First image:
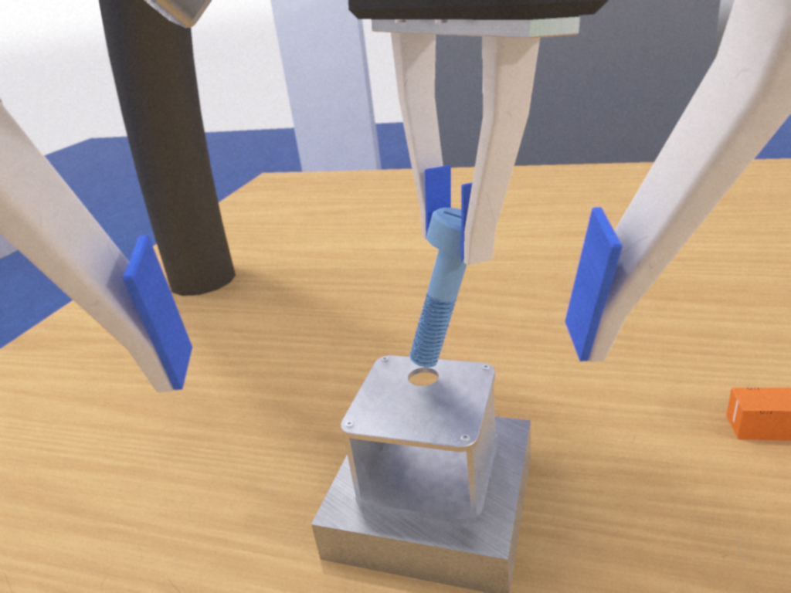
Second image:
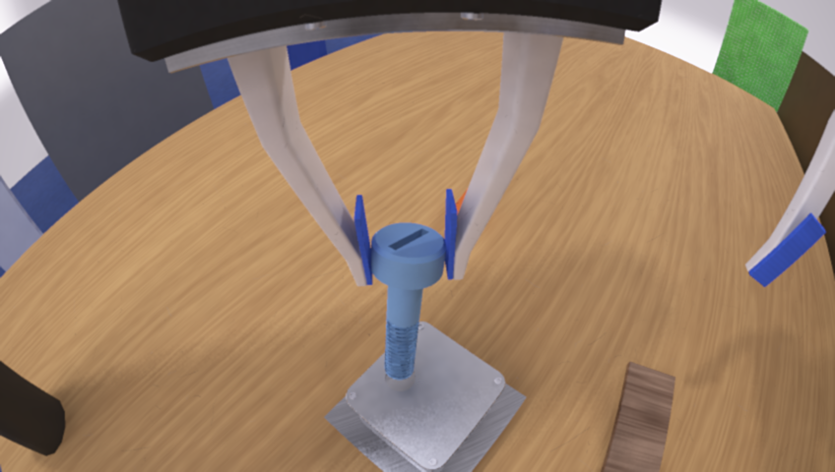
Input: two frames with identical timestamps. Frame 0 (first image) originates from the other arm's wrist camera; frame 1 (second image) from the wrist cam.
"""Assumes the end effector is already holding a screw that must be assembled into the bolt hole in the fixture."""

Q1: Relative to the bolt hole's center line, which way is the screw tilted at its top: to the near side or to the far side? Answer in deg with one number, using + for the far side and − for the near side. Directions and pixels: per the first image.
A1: 1
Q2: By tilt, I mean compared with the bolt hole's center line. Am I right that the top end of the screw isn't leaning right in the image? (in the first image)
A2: No
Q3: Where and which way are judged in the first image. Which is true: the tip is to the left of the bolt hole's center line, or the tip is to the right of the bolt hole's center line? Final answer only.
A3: Right
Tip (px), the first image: (423,359)
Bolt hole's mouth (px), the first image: (423,376)
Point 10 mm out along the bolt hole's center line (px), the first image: (421,361)
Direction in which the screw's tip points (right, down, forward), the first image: [-0.22, 0.87, 0.44]
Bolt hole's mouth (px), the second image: (400,377)
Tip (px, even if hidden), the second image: (398,369)
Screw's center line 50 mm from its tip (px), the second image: (404,300)
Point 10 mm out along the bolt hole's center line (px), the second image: (399,371)
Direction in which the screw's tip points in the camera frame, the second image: [-0.08, 0.86, 0.50]
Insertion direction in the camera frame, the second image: [0.02, 0.67, 0.75]
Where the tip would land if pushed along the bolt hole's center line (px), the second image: (400,375)
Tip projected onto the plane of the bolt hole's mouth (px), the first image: (424,375)
